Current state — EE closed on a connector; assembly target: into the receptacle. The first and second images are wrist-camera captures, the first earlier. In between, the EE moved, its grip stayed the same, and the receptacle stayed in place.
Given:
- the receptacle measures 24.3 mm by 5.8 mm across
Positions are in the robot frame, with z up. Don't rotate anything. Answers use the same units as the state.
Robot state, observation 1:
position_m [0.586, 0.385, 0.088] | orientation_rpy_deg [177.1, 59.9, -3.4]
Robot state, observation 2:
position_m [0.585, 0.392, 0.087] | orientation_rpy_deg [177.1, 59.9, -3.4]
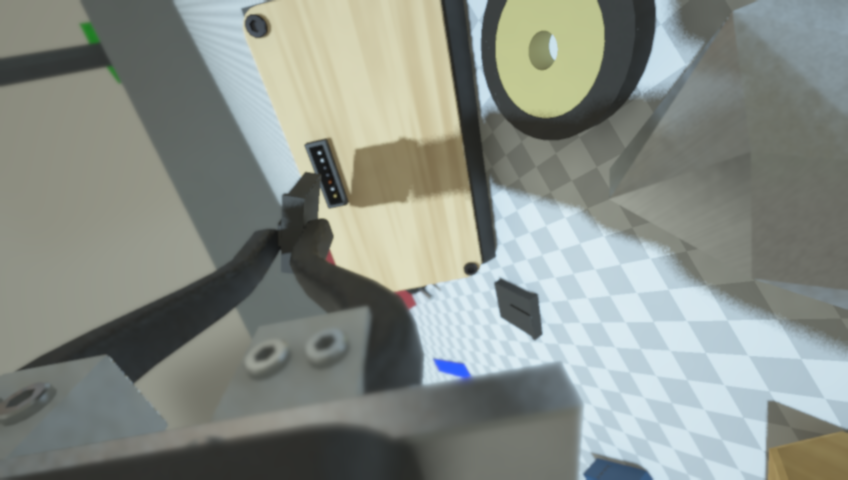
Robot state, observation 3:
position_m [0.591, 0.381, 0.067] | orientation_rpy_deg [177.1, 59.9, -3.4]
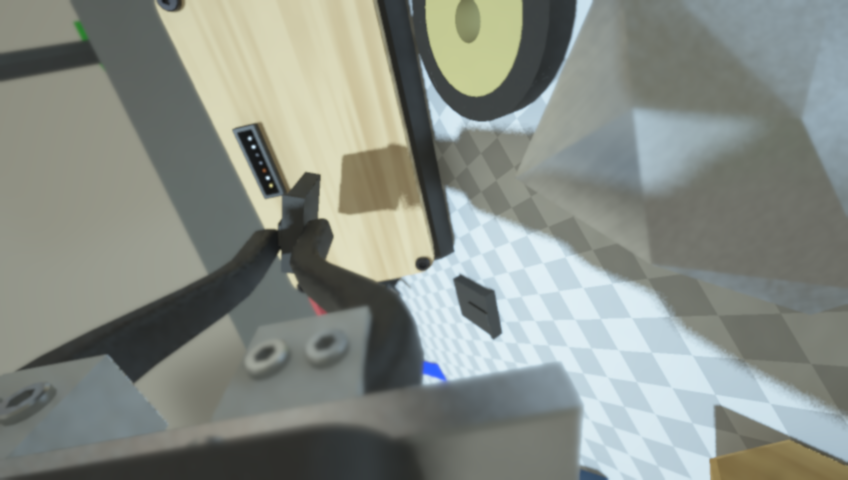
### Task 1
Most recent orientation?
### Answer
[177.1, 59.9, -3.4]
